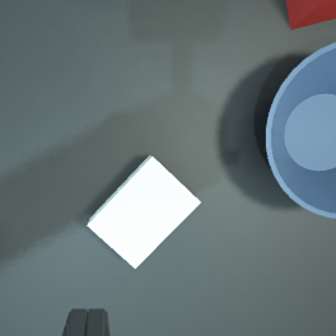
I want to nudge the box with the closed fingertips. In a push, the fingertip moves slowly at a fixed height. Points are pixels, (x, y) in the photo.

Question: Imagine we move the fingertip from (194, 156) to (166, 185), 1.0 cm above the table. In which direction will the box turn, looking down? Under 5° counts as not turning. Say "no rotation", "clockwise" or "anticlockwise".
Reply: no rotation
